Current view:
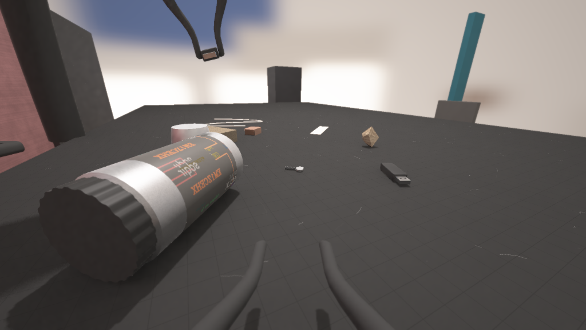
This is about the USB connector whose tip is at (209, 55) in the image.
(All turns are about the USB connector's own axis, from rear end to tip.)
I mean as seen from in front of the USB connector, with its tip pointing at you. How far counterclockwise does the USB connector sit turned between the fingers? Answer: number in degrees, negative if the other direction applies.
6.2
